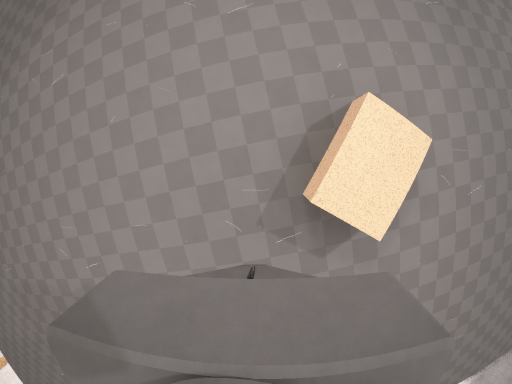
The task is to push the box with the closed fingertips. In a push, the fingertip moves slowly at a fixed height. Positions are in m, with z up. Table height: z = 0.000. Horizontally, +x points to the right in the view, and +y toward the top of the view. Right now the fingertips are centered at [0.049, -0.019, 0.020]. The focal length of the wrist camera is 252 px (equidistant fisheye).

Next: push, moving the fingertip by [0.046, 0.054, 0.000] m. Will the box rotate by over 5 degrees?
Yes

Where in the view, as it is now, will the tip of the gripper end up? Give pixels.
[337, 178]

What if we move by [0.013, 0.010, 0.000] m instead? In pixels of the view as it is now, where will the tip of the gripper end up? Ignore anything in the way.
[276, 253]

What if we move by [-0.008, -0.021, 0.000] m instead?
[242, 297]

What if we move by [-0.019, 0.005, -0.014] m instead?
[225, 251]

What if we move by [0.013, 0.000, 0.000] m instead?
[276, 268]
